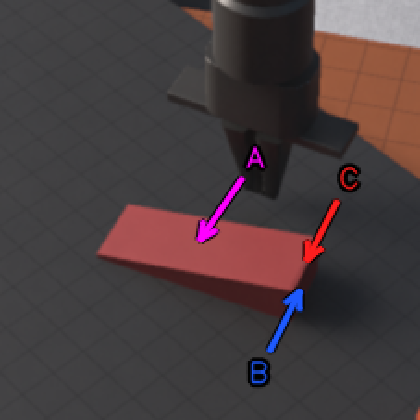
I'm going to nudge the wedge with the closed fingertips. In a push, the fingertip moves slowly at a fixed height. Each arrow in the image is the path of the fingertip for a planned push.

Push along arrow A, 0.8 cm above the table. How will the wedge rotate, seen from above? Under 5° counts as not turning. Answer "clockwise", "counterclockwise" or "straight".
counterclockwise
